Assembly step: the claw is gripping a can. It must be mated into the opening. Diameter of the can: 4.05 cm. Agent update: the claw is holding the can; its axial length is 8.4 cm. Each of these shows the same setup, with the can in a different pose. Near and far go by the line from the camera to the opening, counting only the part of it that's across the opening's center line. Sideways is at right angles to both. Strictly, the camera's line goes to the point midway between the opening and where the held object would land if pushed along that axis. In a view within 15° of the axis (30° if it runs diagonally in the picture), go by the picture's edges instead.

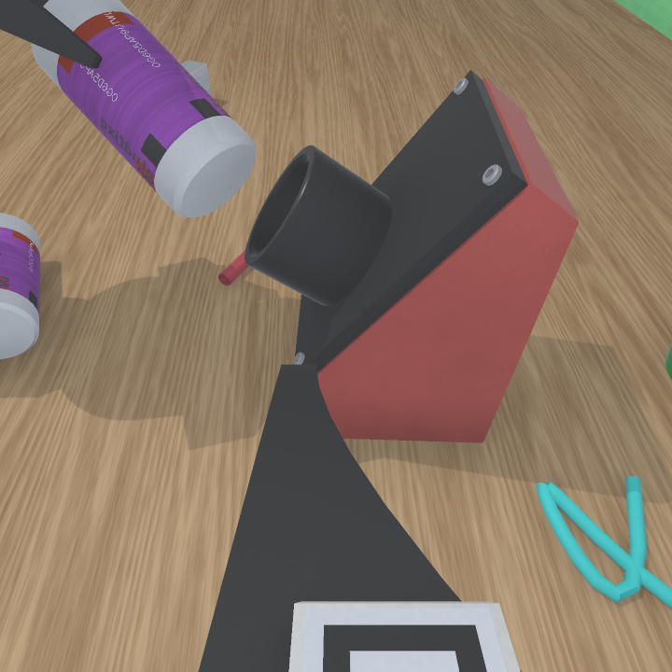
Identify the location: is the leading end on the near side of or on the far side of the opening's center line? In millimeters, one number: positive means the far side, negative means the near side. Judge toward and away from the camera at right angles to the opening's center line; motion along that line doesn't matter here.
1.8
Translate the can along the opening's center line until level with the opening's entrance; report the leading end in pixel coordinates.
[271, 213]
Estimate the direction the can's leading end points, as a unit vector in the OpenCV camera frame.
[0.68, 0.73, -0.07]

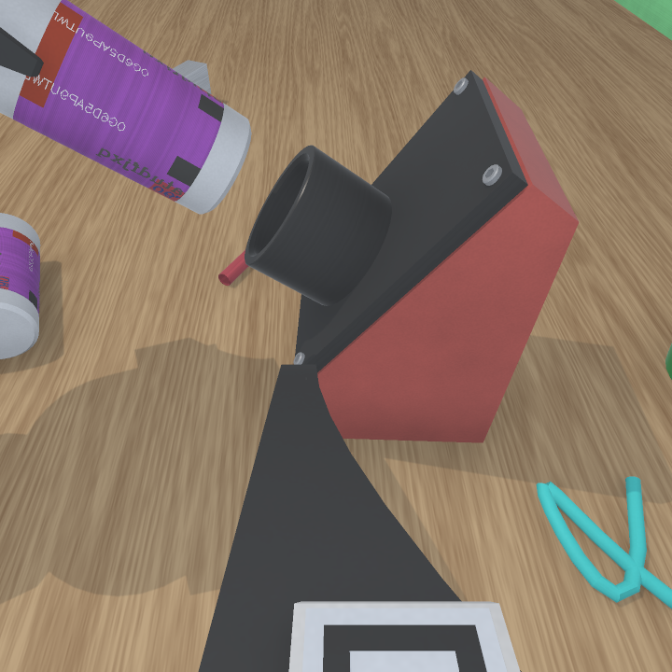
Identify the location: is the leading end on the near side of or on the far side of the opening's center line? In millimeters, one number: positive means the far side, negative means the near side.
5.3
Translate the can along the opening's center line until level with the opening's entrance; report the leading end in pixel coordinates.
[277, 199]
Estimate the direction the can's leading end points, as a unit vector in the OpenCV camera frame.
[0.77, 0.34, 0.54]

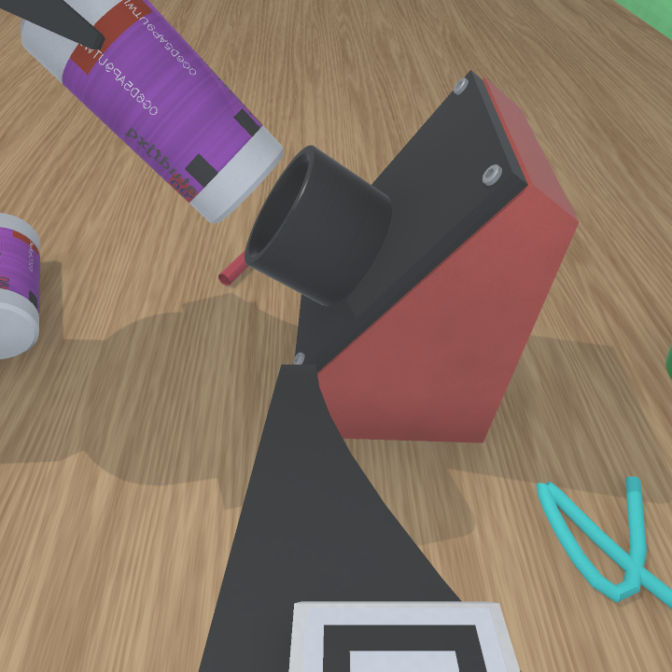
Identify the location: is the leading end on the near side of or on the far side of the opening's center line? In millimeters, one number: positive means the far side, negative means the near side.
0.6
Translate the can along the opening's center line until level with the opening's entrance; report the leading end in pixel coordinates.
[276, 205]
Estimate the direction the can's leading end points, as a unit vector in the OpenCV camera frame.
[0.67, 0.64, 0.37]

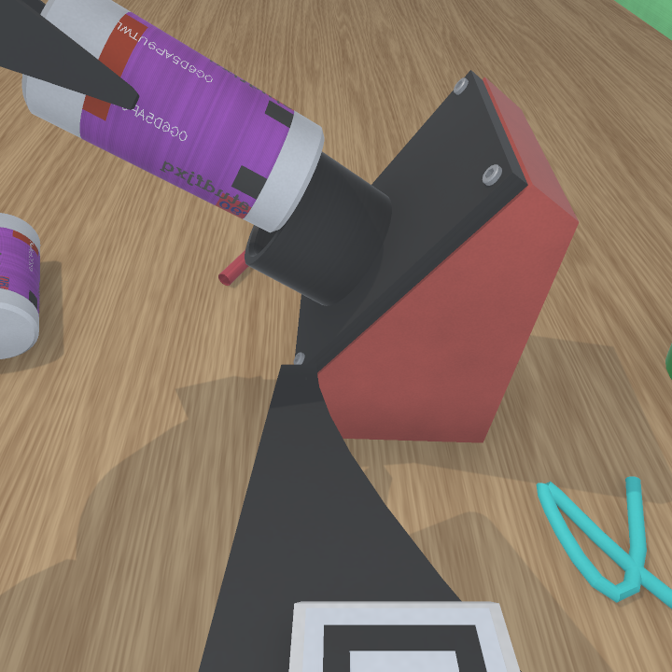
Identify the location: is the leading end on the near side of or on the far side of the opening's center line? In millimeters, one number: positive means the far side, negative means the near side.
-21.0
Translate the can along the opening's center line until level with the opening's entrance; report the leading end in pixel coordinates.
[302, 185]
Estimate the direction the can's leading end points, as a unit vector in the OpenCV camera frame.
[0.86, 0.38, 0.35]
